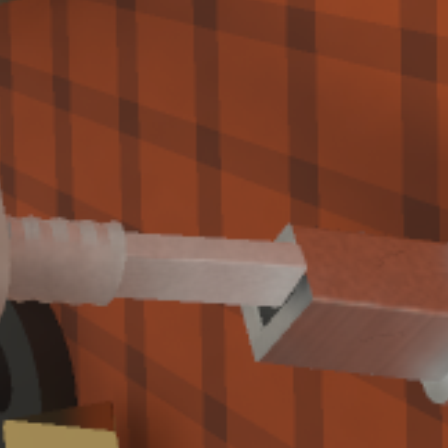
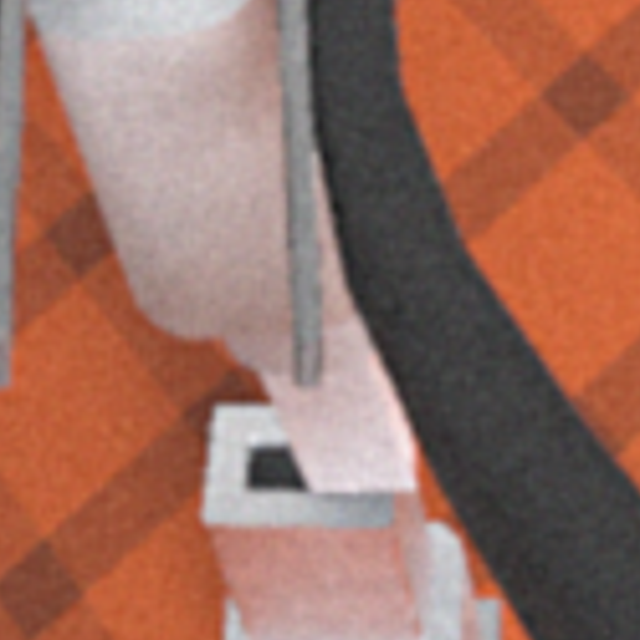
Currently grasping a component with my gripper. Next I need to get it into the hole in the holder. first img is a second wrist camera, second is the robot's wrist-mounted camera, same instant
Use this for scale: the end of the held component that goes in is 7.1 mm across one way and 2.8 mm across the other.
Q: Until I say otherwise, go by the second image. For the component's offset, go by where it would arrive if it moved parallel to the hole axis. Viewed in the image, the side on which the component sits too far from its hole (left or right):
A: Right
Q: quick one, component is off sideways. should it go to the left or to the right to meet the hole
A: to the left
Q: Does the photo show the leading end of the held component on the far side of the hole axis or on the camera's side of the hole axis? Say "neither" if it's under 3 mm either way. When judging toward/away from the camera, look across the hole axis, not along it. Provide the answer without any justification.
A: neither
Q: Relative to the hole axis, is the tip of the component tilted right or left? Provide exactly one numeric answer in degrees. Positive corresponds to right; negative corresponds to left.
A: 4
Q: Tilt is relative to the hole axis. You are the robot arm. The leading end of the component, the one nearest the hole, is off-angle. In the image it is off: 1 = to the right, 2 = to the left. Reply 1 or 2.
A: 1
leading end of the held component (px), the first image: (289, 275)
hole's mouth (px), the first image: (272, 293)
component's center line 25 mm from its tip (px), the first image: (32, 259)
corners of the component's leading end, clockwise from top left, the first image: (299, 242), (308, 267), (280, 308), (272, 283)
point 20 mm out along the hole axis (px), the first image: (75, 270)
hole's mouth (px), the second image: (301, 465)
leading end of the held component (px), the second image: (363, 471)
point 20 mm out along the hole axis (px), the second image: (250, 295)
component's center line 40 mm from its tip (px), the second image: (220, 118)
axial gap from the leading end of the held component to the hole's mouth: 0 mm
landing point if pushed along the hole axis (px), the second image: (364, 474)
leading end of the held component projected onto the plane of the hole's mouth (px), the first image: (293, 275)
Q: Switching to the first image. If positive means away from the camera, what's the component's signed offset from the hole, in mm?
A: -4 mm
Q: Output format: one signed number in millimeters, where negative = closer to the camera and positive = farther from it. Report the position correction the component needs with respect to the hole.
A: 4
